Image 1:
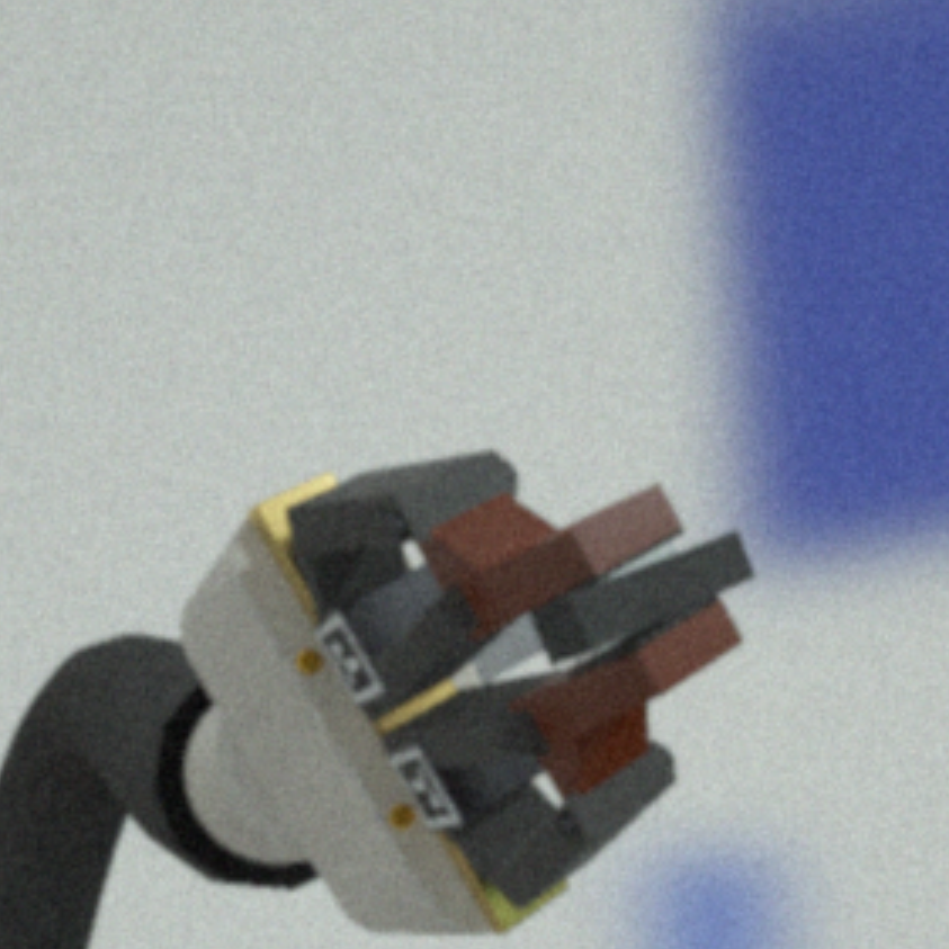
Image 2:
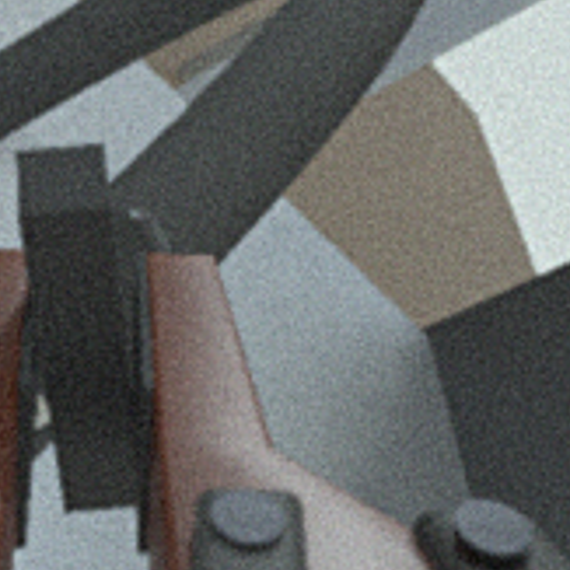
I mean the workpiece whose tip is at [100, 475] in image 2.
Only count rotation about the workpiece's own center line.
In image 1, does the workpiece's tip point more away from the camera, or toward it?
toward
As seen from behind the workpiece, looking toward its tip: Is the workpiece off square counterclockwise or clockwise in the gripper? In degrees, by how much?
counterclockwise, 4 degrees
